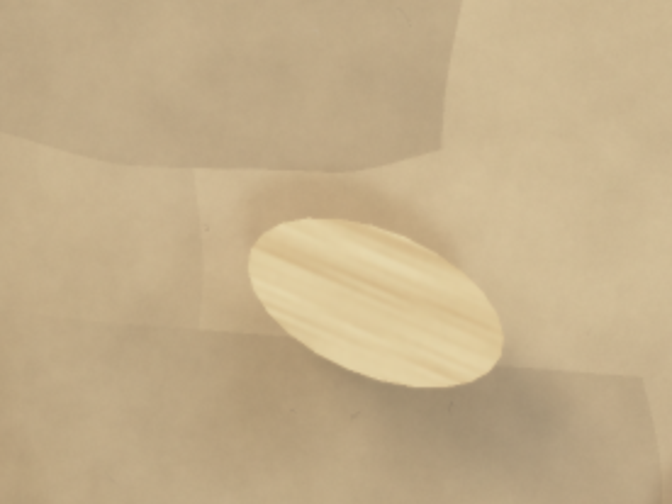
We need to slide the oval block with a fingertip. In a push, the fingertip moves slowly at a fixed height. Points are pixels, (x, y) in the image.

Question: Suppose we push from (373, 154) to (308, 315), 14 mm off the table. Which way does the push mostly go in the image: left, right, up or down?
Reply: down

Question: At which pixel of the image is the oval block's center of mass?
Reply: (373, 302)

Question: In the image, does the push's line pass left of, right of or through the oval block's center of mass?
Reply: Left of it

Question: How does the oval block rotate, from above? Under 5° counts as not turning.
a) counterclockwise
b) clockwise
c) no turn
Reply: a
